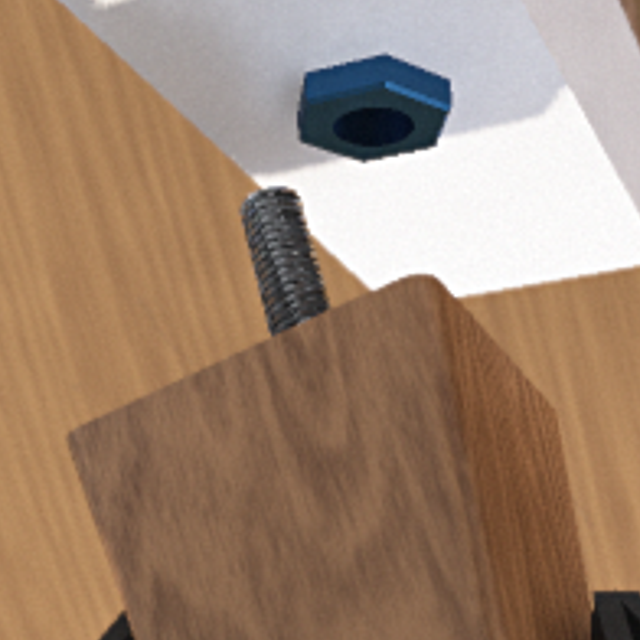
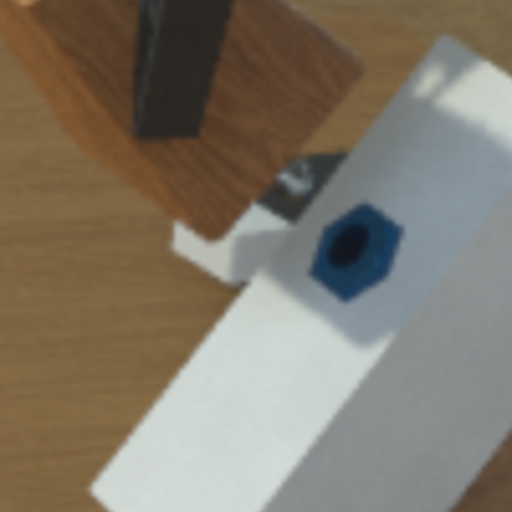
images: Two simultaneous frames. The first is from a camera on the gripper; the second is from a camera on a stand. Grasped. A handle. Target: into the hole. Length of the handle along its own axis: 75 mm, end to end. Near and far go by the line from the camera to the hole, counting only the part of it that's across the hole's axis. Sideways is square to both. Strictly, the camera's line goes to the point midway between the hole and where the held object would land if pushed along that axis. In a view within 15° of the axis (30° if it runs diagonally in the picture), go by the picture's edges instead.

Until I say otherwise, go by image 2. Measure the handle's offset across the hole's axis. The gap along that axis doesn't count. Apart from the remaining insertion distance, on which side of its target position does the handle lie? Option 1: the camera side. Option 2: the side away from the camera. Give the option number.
2

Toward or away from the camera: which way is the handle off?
Away from the camera

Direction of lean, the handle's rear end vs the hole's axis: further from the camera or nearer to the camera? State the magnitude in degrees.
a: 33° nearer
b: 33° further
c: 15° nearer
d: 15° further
c
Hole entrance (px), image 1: [373, 127]
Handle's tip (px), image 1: [270, 204]
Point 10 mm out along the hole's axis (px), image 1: [377, 226]
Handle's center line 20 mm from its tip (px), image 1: [318, 390]
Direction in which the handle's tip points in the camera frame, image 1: [-0.24, -0.86, 0.44]
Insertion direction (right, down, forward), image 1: [-0.03, -0.96, 0.28]
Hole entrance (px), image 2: [348, 246]
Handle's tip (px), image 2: [296, 182]
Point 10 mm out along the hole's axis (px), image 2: [302, 211]
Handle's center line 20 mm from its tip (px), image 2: [231, 115]
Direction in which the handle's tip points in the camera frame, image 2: [0.32, 0.47, 0.82]
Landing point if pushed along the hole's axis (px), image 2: [328, 207]
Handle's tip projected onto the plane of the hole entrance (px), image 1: [269, 134]
